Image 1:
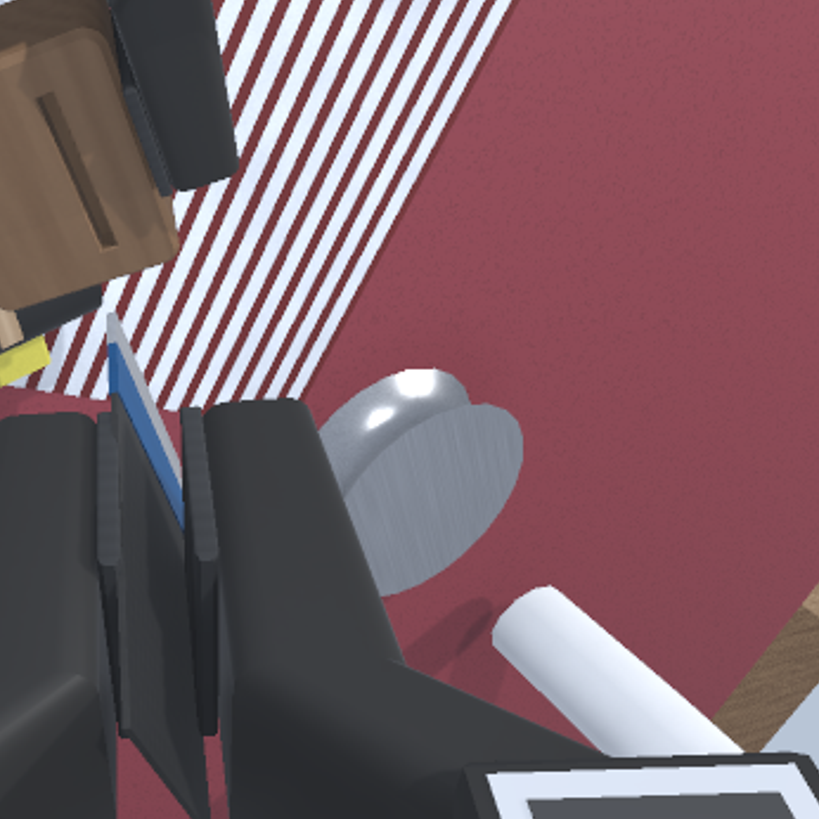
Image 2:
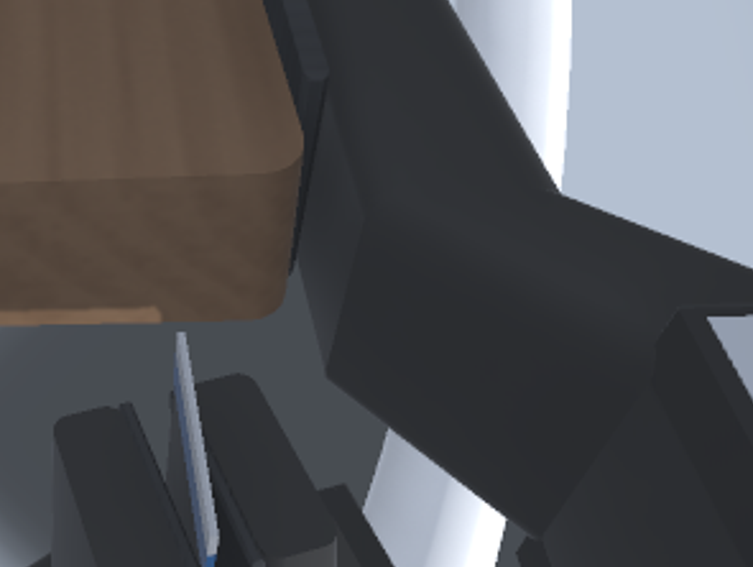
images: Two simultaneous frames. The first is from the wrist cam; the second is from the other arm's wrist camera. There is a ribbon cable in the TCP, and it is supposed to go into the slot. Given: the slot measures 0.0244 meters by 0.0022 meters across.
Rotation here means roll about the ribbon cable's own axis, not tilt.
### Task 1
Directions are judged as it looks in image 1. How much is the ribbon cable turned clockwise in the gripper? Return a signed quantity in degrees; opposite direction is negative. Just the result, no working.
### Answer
-14
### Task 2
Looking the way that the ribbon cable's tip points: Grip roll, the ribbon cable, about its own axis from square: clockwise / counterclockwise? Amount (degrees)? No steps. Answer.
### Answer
counterclockwise, 14 degrees
